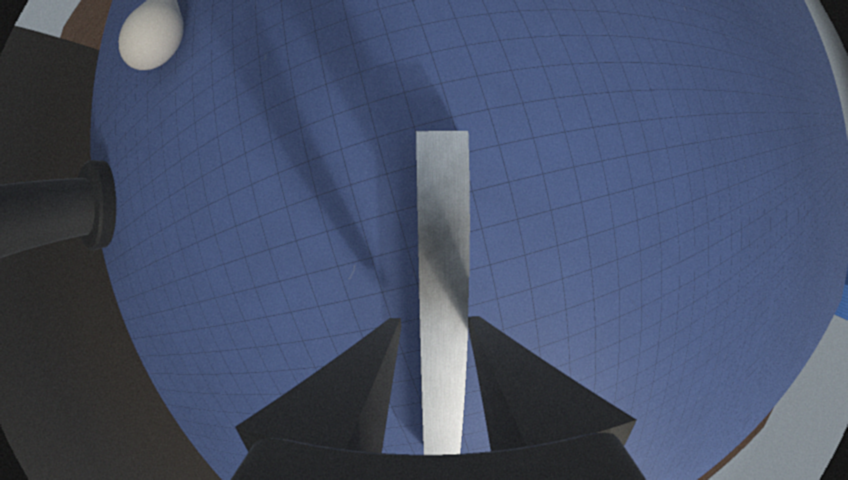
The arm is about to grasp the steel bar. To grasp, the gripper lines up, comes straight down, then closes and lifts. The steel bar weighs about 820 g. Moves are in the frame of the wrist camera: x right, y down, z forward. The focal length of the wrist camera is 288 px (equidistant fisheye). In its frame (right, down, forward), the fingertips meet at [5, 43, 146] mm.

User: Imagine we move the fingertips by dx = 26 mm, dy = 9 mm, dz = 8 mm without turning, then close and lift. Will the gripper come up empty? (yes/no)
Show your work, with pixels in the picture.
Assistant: Open fingertips: [448, 333] and [509, 330]
Their height above the table: 6 mm
Way in: a finger hits the steel bar at [449, 350].
Answer: yes
